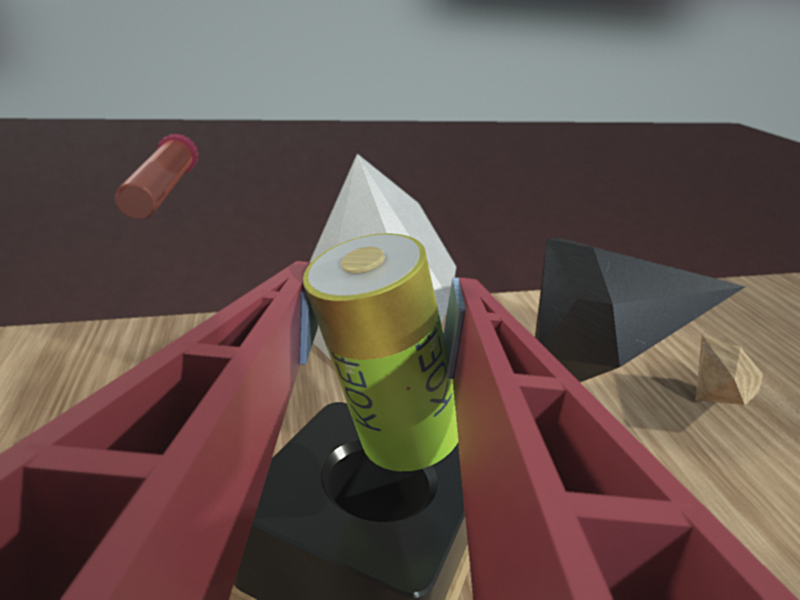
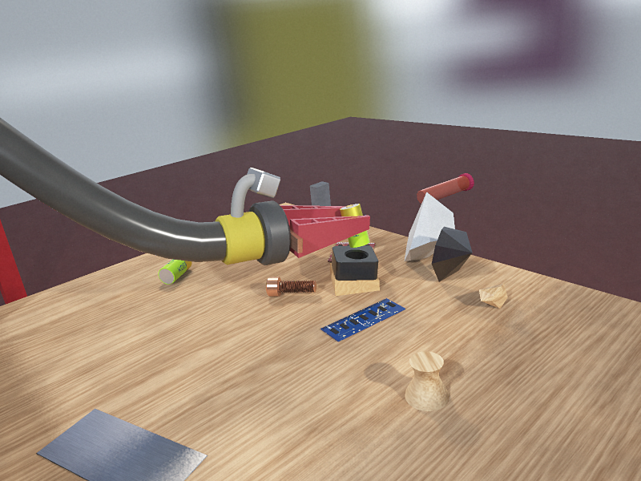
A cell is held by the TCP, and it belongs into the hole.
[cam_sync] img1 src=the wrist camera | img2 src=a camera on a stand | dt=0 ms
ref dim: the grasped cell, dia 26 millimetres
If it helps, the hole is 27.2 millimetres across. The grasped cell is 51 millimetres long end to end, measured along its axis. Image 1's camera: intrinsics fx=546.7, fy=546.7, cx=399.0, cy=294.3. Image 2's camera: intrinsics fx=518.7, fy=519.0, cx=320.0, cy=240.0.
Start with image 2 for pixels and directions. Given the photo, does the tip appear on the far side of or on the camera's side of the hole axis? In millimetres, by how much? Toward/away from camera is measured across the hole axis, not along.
camera's side, 5.8 mm
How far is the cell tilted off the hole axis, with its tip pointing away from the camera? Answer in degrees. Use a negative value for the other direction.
-10
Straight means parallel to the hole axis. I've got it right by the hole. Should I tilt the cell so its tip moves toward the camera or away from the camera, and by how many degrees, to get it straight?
Tip away from the camera, 10°
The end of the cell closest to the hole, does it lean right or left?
It leans right.
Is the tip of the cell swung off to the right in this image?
Yes.
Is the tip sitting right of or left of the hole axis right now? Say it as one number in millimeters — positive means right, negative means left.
3.5
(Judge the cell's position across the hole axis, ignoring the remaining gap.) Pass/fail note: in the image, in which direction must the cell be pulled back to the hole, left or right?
Left
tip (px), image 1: (411,430)
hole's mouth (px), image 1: (379,476)
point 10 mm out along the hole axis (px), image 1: (383,446)
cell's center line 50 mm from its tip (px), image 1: (363,262)
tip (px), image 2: (359,244)
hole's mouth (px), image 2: (356,254)
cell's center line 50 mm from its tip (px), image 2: (349,206)
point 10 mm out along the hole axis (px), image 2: (356,247)
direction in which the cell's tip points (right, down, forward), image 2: [0.26, 0.95, 0.18]
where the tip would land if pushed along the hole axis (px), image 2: (359,256)
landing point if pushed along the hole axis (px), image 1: (405,479)
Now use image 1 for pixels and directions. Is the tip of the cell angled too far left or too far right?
Too far right
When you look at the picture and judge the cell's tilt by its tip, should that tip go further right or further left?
The tip should go further left.
